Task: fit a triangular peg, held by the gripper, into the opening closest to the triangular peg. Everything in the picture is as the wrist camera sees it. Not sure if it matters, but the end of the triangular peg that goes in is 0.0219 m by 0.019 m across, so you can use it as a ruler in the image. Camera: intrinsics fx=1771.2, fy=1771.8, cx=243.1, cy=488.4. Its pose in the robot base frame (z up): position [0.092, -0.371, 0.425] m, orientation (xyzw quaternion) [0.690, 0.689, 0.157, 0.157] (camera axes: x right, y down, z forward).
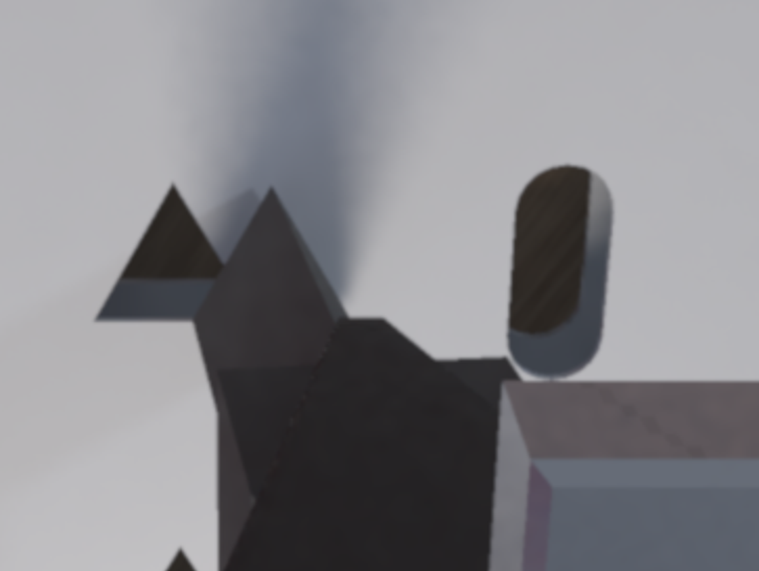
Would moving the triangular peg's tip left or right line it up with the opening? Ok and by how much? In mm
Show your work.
Tip at (270, 274), opening at (174, 276)
Gap along the axis ≈ 2.6 mm
Pushed straight in, it lands at (270, 268)
Its miss has a component of 95.3 px right
Scale that way ≈ 7.21 px/mm
Offset = 95.3 / 7.21 = 13.2 mm
=> left, 13.2 mm

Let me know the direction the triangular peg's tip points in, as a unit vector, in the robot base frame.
[-0.02, -0.12, -0.99]

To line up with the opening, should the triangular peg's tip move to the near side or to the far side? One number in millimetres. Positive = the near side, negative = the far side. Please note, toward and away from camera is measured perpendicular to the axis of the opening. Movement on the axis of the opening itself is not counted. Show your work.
Tip at (270, 274), opening at (174, 276)
Gap along the axis ≈ 2.6 mm
Pushed straight in, it lands at (270, 268)
Its miss has a component of 11.4 px to the near side
Scale that way ≈ 6.88 px/mm
Offset = 11.4 / 6.88 = 1.7 mm
=> -1.7

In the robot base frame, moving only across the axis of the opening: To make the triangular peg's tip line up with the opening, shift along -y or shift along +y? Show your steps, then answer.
Move right ≈ -13.2 mm, along [0.04, 1.00, 0.00]
Move to the far side ≈ 1.7 mm, along [1.00, -0.04, 0.00]
y: -13.2 × 1.0 + 1.7 × -0.04 = -13.3 mm
=> -y

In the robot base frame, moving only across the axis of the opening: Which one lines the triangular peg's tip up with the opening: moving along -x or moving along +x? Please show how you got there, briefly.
Move right ≈ -13.2 mm, along [0.04, 1.00, 0.00]
Move to the far side ≈ 1.7 mm, along [1.00, -0.04, 0.00]
x: -13.2 × 0.04 + 1.7 × 1.0 = 1.2 mm
=> +x

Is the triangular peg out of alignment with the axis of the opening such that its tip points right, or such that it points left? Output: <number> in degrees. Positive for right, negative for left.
-7

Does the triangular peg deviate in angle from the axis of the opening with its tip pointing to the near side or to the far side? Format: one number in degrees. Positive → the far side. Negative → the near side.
-1
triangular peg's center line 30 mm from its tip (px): (303, 357)
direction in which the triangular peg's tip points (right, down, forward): [-0.12, -0.45, 0.89]
